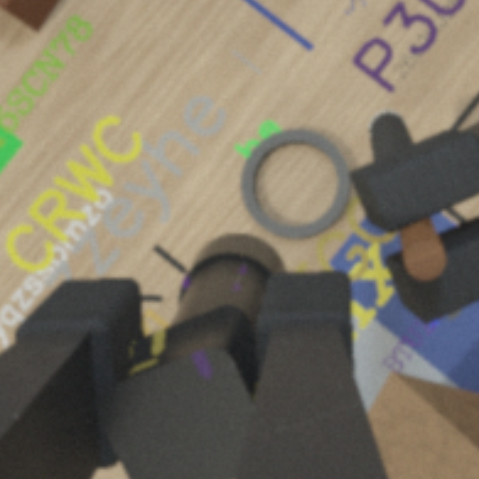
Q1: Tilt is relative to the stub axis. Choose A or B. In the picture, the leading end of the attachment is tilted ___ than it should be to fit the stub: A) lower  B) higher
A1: B
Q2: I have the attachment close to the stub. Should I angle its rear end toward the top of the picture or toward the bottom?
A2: Top
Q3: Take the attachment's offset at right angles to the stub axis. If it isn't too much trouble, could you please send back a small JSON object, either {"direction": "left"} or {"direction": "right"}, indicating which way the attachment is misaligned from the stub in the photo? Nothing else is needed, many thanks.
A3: {"direction": "left"}
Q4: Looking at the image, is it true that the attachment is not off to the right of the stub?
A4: Yes
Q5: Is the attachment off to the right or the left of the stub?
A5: It's off to the left.
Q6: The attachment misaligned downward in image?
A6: Yes
